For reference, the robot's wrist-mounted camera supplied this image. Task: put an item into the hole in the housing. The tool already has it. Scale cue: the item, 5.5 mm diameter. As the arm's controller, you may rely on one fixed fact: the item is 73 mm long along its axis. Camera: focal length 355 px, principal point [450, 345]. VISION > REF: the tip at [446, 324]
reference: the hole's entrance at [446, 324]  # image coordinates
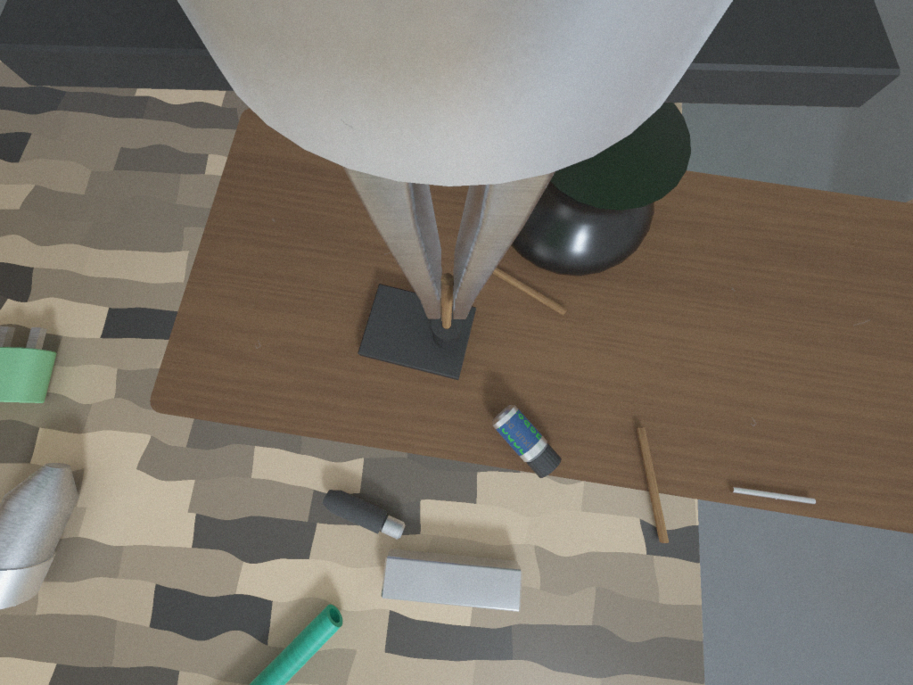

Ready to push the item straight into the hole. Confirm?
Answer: Yes. It's lined up and straight, so guide it straight in.

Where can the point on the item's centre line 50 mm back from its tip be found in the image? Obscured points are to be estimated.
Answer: [447, 297]

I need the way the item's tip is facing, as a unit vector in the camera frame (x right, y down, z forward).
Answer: [-0.02, 0.19, 0.98]

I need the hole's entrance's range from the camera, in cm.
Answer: 21.7 cm

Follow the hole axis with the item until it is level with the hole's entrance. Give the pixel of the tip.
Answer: [446, 324]
